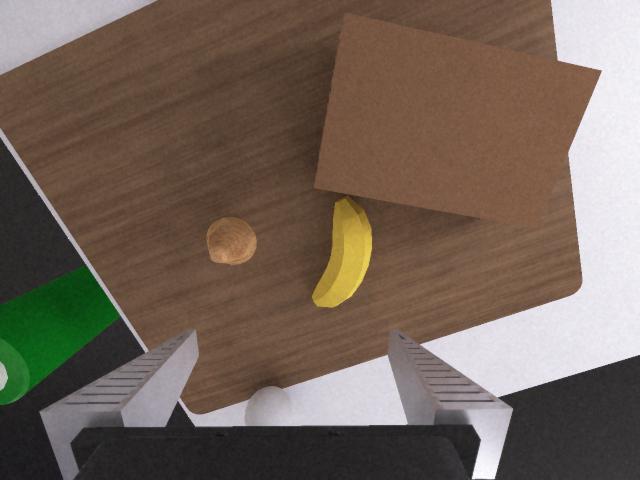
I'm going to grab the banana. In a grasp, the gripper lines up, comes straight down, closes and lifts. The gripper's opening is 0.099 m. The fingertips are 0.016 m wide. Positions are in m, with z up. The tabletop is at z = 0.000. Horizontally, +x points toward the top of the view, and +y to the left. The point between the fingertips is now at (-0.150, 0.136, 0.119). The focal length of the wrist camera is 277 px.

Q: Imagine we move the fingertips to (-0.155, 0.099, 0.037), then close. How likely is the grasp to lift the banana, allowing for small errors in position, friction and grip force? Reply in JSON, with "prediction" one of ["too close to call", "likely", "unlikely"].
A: {"prediction": "unlikely"}
